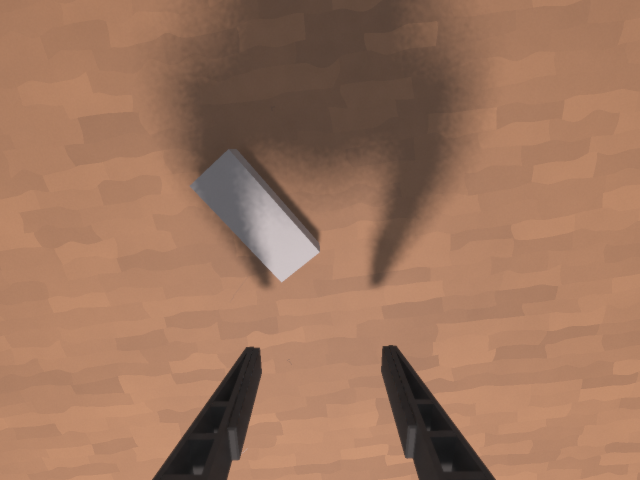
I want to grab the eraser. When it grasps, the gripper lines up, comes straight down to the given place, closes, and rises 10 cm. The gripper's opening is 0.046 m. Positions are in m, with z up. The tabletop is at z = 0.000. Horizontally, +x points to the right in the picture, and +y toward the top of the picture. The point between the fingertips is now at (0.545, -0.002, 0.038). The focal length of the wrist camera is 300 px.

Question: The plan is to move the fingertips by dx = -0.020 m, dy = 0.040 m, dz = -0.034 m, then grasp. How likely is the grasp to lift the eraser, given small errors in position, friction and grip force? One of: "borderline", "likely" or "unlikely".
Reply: likely

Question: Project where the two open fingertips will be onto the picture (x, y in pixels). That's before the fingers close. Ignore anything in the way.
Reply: (226, 235) and (328, 234)

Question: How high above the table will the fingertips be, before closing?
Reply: 0.005 m
